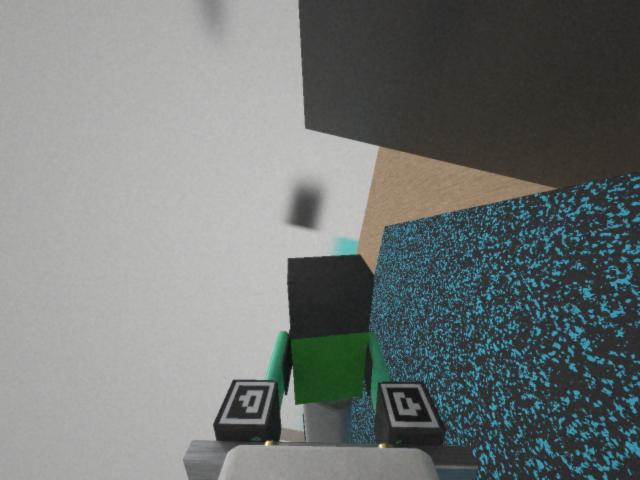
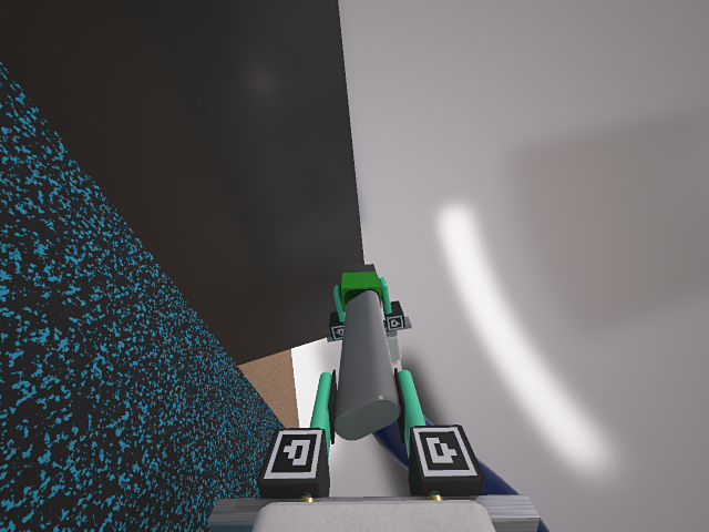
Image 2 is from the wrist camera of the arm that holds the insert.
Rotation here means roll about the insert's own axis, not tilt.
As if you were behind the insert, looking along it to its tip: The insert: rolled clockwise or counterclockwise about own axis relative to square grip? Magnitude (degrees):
Counterclockwise, 31°
